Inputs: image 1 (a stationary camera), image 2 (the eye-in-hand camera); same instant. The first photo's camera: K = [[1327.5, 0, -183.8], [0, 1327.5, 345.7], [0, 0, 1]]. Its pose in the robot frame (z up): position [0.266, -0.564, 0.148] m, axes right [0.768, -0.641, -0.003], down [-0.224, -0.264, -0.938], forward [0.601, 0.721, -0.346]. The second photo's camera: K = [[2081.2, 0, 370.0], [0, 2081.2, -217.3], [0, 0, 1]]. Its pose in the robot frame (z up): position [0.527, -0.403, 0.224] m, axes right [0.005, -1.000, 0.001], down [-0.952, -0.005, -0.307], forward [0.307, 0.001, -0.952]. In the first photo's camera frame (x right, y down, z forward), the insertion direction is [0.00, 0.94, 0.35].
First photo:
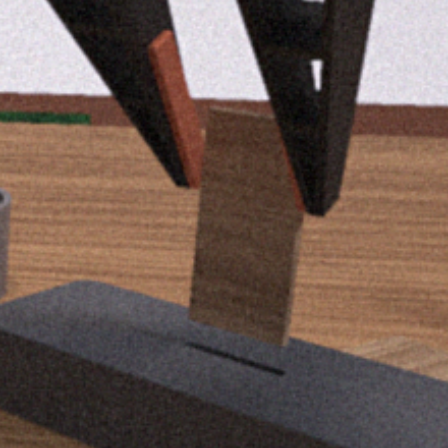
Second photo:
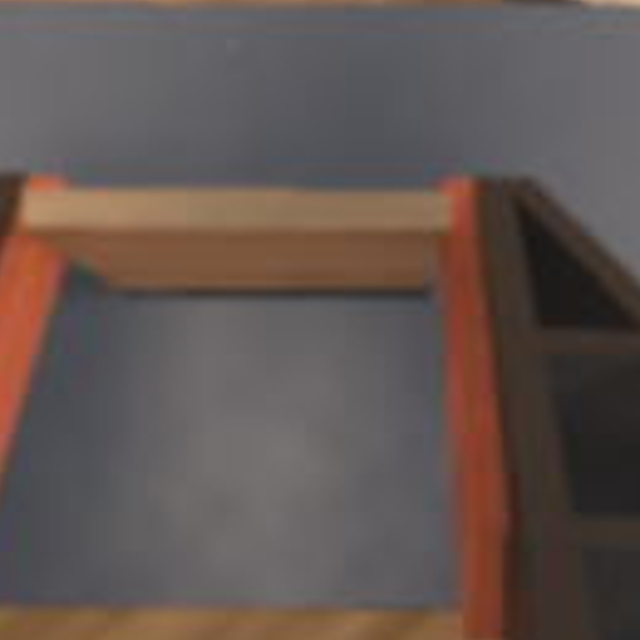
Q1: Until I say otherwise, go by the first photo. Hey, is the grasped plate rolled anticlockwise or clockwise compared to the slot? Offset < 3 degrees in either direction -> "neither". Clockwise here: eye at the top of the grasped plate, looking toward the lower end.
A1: neither
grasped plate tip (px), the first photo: (236, 332)
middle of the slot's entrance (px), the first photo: (233, 358)
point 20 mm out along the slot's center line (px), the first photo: (242, 281)
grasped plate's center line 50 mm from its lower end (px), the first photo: (258, 129)
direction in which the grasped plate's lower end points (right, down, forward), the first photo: [0.01, 0.94, 0.35]
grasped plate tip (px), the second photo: (273, 273)
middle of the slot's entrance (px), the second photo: (276, 277)
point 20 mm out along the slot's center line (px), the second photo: (266, 257)
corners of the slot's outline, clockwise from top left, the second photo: (122, 257), (431, 258), (431, 298), (121, 296)
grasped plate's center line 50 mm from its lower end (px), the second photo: (238, 214)
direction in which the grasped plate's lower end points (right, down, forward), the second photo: [0.00, 0.30, 0.95]
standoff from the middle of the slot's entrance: 6.9 mm
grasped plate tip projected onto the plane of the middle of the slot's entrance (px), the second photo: (276, 280)
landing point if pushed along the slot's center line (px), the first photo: (233, 358)
